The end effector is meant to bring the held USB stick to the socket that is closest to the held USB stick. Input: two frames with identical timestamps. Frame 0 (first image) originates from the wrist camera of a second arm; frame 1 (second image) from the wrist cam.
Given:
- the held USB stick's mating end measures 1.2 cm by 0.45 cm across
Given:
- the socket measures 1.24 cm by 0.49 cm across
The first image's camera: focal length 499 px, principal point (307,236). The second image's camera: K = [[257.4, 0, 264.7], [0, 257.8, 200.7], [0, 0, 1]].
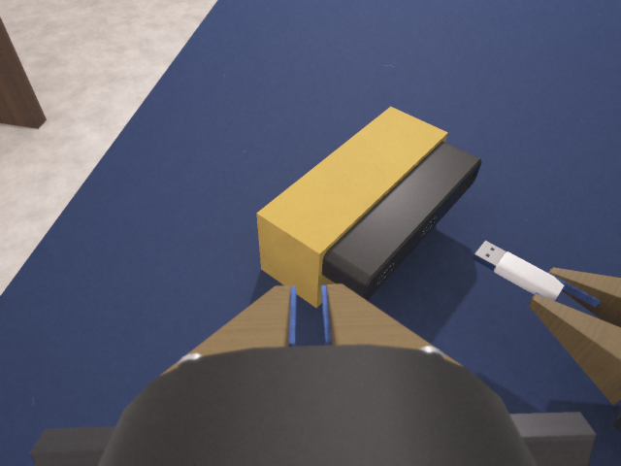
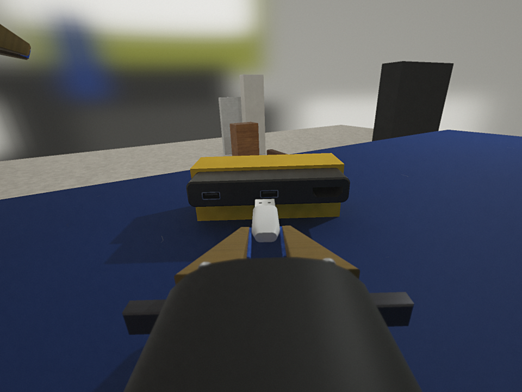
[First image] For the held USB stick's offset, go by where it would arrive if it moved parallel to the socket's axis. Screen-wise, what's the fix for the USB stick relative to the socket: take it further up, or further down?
Take it further down on the screen.
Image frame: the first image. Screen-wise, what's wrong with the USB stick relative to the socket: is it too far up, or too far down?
It's too far up on the screen.
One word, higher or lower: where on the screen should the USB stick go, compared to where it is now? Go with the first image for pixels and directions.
lower
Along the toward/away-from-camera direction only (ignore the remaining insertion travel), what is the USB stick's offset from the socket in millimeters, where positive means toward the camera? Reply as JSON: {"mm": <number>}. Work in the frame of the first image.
{"mm": 7}
